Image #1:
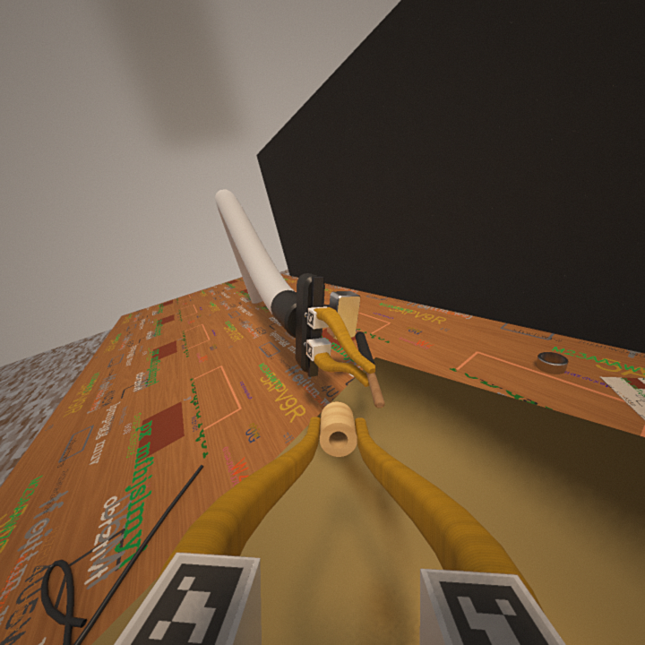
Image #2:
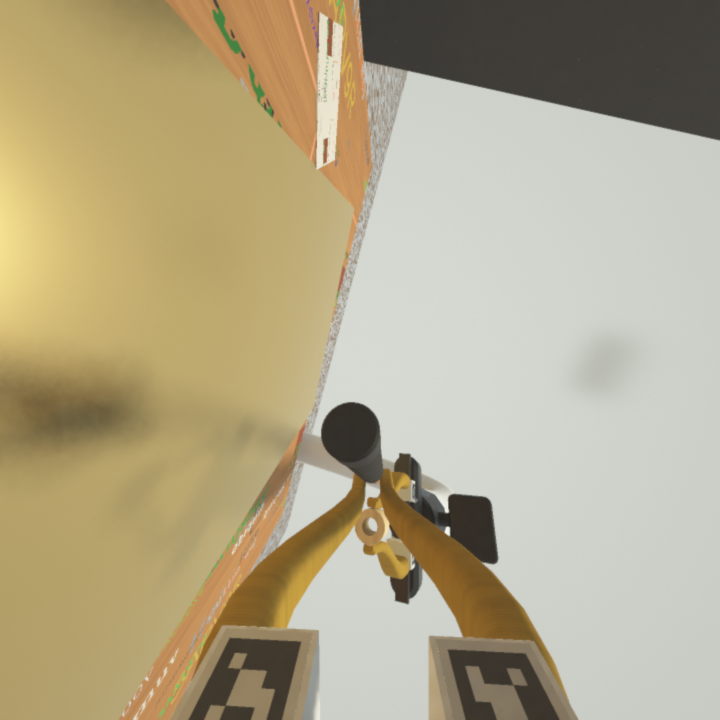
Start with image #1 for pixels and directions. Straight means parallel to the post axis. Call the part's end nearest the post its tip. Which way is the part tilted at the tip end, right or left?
Left
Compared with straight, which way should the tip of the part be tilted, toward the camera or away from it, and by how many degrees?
Toward the camera, 7°
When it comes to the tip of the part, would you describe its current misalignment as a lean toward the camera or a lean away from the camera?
Away
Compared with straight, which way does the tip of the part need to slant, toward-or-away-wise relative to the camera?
Toward the camera
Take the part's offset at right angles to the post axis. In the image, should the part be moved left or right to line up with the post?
Right
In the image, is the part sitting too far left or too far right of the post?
Left
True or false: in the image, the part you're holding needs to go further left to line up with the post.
False
